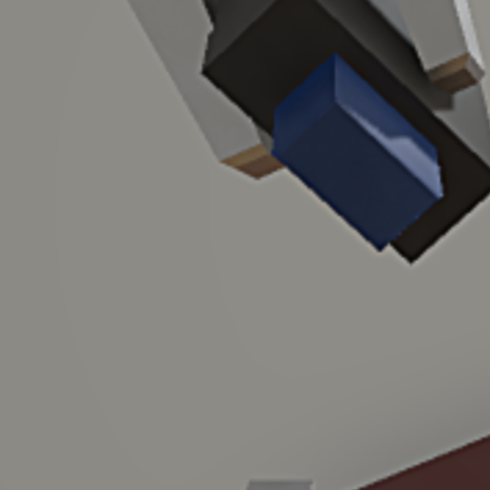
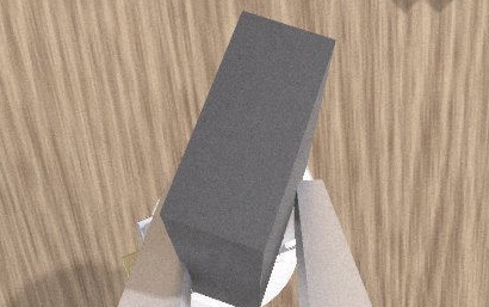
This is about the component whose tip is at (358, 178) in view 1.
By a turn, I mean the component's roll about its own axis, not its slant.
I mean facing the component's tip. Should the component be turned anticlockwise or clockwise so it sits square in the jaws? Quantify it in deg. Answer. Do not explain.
20° clockwise
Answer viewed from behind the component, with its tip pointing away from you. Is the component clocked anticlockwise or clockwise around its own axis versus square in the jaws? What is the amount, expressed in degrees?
20° clockwise
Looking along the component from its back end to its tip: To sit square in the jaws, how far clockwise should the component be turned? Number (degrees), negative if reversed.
-20
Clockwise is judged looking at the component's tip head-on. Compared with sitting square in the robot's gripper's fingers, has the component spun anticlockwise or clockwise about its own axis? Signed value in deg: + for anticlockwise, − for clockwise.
20
